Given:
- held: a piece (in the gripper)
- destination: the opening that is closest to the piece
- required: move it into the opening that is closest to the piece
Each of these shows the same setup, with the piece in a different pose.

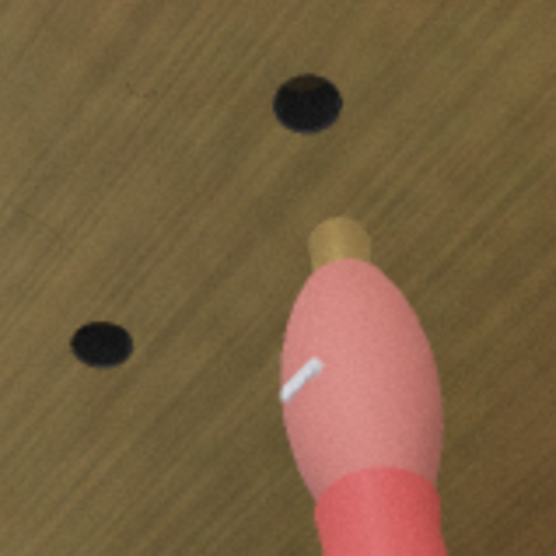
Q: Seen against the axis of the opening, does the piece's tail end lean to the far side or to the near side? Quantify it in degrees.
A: 0.0°

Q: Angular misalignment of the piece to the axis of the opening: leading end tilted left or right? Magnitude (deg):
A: 0.0°
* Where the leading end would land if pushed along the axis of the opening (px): [317, 92]

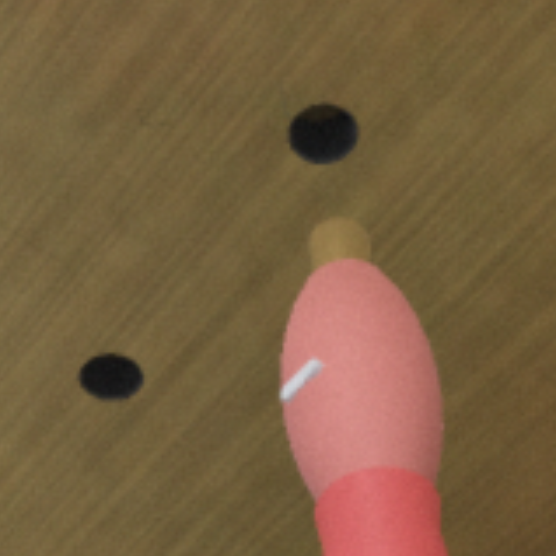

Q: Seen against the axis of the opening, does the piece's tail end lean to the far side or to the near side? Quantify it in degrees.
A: 0.0°

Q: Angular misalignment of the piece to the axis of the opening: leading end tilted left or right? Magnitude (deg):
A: 0.0°
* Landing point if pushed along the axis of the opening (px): [323, 134]

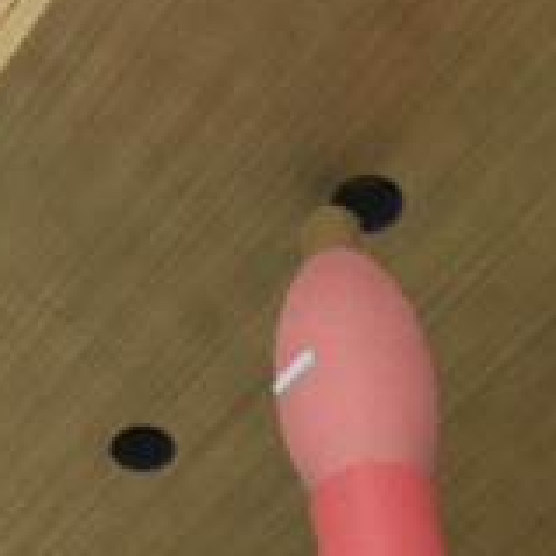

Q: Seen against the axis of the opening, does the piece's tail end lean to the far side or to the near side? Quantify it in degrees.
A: 1.2° to the far side

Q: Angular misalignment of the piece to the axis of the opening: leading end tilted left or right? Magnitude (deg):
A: 0.6° left
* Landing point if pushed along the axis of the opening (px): [326, 200]

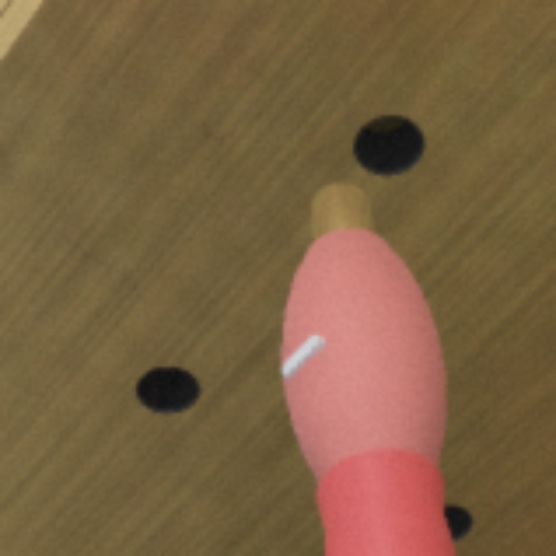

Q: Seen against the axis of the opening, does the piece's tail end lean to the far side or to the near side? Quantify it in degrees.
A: 2.8° to the far side

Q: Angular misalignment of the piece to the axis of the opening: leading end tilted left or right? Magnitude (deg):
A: 0.4° right
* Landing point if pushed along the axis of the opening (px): [327, 120]
